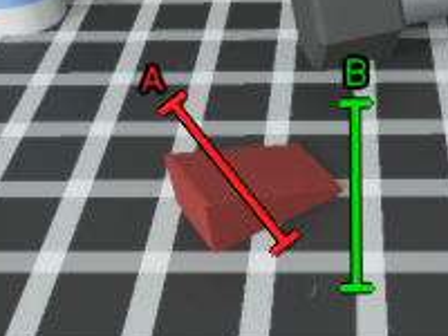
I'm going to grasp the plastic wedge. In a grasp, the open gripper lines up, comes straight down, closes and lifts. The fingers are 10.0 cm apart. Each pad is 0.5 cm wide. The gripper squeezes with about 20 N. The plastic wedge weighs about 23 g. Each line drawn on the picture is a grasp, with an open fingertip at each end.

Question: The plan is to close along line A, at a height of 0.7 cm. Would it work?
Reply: Yes.
